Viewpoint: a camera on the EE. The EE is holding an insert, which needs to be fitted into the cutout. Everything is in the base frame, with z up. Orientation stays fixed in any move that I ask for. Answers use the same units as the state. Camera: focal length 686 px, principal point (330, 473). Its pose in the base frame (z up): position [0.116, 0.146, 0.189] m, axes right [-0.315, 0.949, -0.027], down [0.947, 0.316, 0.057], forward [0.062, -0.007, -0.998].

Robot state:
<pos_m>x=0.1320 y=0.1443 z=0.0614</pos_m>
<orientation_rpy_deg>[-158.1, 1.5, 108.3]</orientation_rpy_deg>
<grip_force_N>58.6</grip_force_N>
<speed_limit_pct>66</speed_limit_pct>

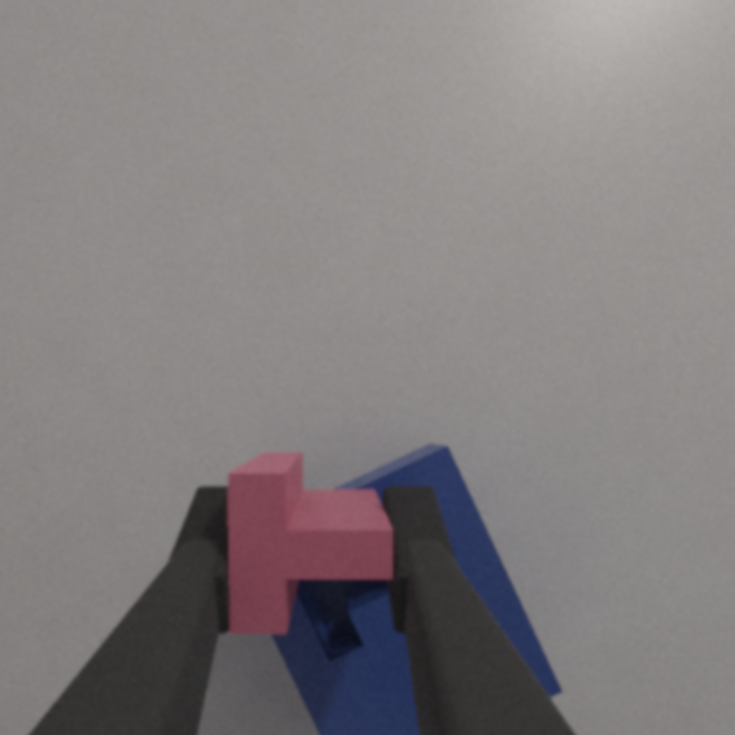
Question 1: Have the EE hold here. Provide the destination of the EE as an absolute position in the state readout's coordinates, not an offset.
x=0.1320 y=0.1443 z=0.0614
